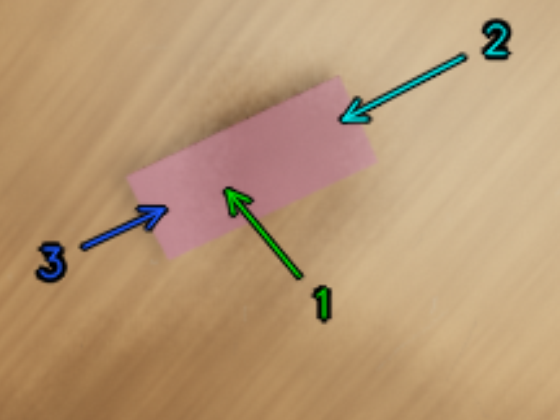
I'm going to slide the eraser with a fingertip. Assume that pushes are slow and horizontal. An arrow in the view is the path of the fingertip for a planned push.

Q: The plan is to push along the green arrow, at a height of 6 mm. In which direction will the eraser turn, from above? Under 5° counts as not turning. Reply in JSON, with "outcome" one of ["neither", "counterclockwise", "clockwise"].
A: {"outcome": "clockwise"}
